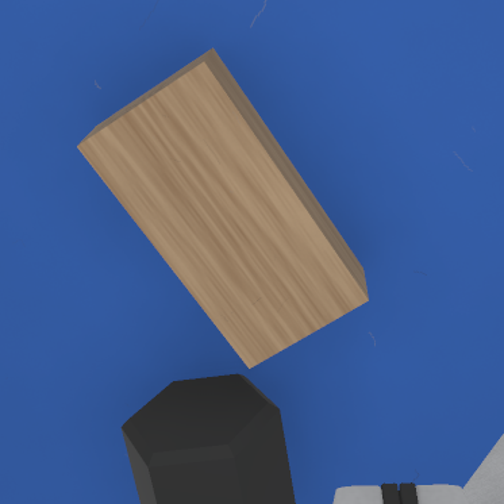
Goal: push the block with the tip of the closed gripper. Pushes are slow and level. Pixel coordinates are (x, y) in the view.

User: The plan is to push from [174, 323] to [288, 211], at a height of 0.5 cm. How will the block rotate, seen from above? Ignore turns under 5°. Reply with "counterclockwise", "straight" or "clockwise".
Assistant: counterclockwise
